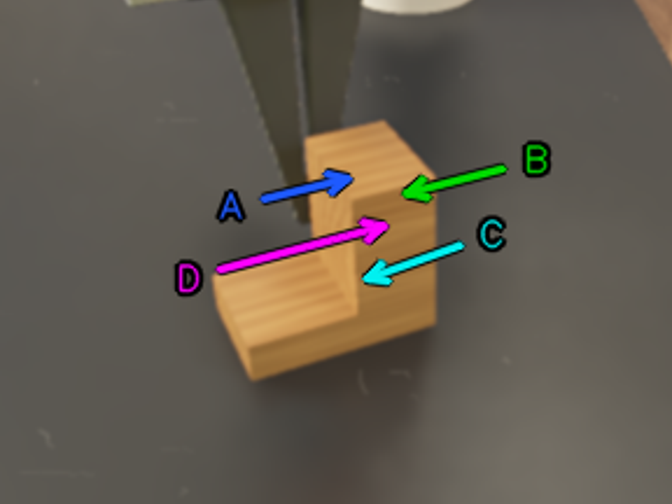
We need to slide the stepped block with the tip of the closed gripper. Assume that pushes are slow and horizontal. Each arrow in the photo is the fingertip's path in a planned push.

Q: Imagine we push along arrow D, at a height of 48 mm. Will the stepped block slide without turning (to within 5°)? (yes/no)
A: no
